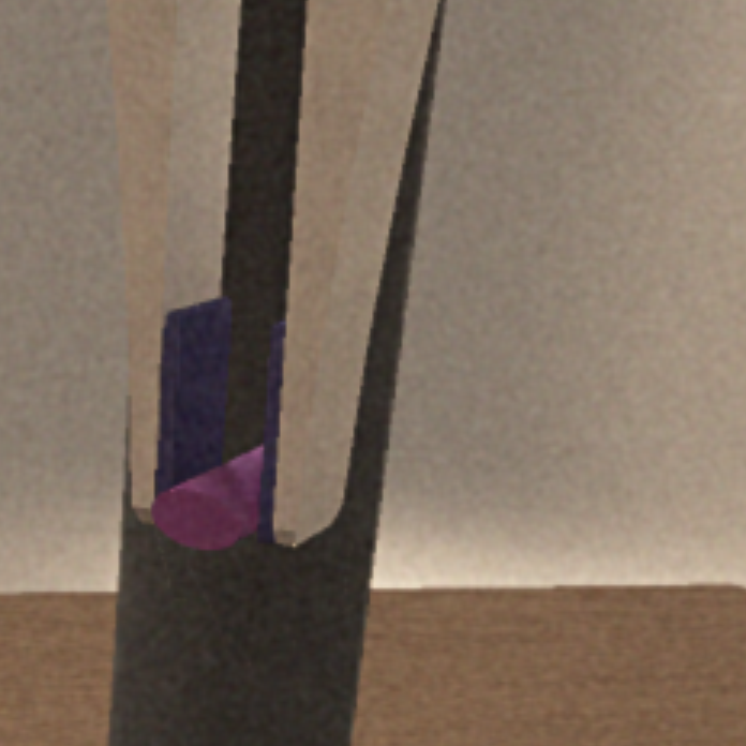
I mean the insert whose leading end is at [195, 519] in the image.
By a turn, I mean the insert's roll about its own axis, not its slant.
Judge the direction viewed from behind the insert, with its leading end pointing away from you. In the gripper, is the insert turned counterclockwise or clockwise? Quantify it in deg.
7° counterclockwise
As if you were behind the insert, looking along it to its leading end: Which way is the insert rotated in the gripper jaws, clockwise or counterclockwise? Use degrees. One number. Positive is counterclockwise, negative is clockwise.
7
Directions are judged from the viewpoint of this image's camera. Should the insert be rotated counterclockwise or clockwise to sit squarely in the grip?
counterclockwise
